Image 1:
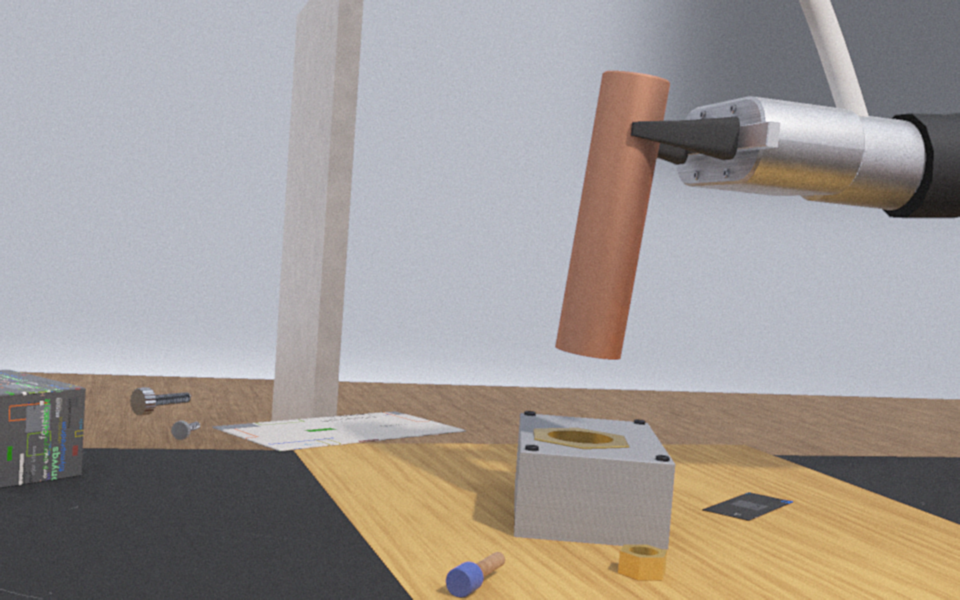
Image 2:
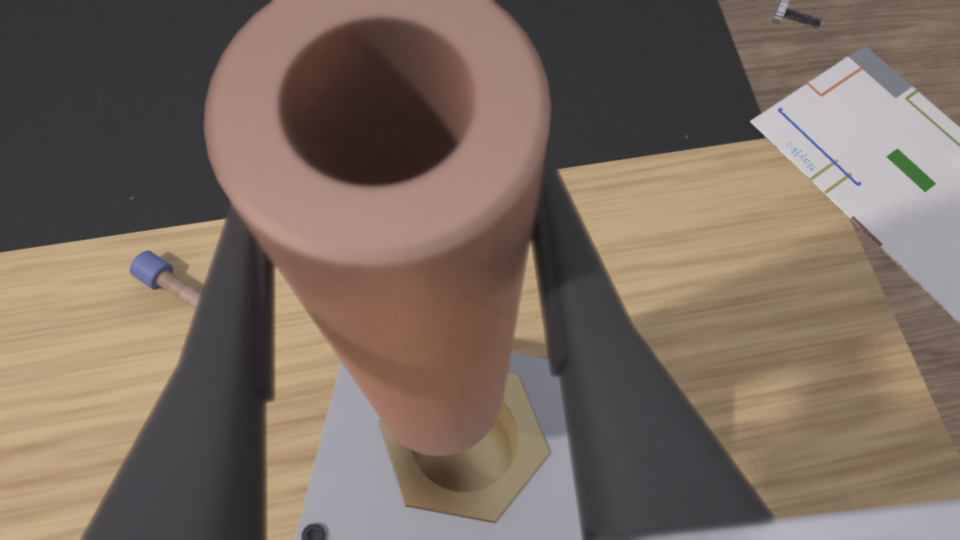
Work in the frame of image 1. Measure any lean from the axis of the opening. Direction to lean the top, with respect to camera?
Away from the camera.
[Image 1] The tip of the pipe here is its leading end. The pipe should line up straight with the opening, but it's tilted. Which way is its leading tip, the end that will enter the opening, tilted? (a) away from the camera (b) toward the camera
a
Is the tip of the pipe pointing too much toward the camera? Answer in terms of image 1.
No
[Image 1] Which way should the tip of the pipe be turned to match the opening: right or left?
Right
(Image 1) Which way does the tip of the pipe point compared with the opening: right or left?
Left
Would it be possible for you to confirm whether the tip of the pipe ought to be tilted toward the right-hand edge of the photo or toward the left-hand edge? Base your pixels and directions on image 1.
It ought to be tilted toward the right-hand edge.
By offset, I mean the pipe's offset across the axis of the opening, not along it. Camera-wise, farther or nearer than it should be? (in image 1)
Nearer
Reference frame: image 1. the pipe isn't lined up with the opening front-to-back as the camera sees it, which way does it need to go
back, away from the camera
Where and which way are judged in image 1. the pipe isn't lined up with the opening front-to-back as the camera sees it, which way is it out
forward, toward the camera
